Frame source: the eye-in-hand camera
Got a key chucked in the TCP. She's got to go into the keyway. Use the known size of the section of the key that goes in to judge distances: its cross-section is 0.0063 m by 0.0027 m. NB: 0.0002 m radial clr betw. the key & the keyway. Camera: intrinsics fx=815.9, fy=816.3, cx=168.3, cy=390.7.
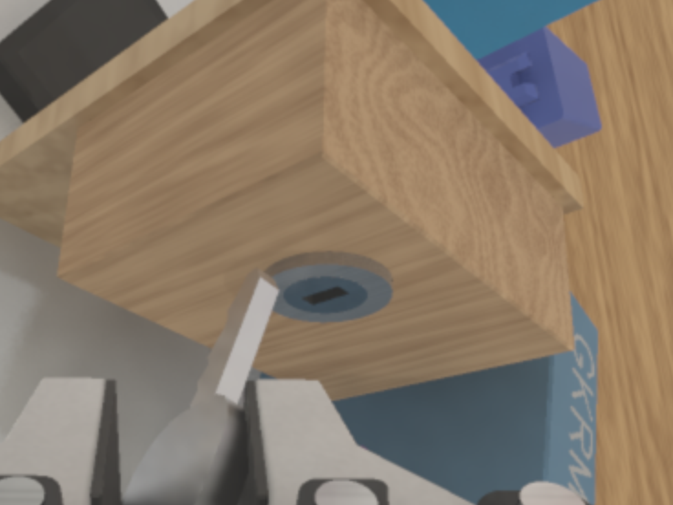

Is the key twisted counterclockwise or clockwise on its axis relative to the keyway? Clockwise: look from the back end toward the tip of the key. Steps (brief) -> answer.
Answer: Across its tip, its midline runs from (251, 270) to (269, 283)
Matched to the keyway, that would run from (254, 269) to (267, 284)
So it's rolled about 16° counterclockwise
Answer: counterclockwise

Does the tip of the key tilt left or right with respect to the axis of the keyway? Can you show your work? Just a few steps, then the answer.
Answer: Tip at (260, 277)
20 mm back along its center line: (207, 414)
If it were straight, that would be at (252, 441)
The difference has a component of 42.7 px left
At about 9.36 px/mm, that's 42.7 / 9.36 = 4.6 mm
Its back end leans asin(4.6 / 20) = 13° that way, so its tip points right
Answer: right

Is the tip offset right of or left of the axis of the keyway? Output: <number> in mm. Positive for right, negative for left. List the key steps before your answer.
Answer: Tip at (260, 277), keyway at (325, 295)
Gap along the axis ≈ 10.1 mm
Pushed straight in, it lands at (264, 201)
Its miss has a component of 62.9 px left
Scale that way ≈ 7.51 px/mm
Offset = 62.9 / 7.51 = 8.4 mm
Answer: -8.4

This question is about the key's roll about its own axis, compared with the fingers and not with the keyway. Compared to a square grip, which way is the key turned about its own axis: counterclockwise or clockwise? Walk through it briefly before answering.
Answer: Across its tip, its midline runs from (251, 270) to (269, 283)
Square in the fingers, that would run from (249, 274) to (271, 279)
So it's rolled about 31° clockwise
Answer: clockwise

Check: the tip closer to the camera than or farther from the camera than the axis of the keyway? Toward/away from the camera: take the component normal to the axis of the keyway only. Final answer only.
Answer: closer

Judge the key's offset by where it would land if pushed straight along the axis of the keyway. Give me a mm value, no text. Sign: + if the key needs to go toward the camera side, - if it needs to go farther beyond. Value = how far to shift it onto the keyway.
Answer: -25.3

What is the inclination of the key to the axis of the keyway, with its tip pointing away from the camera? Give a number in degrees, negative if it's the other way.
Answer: 15

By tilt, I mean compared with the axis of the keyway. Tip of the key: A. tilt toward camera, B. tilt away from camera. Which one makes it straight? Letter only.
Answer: A

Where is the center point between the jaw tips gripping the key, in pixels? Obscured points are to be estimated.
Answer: (179, 446)

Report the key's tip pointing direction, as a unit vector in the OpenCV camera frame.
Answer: [0.34, -0.79, 0.51]

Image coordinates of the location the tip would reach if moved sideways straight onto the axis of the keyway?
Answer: (323, 359)
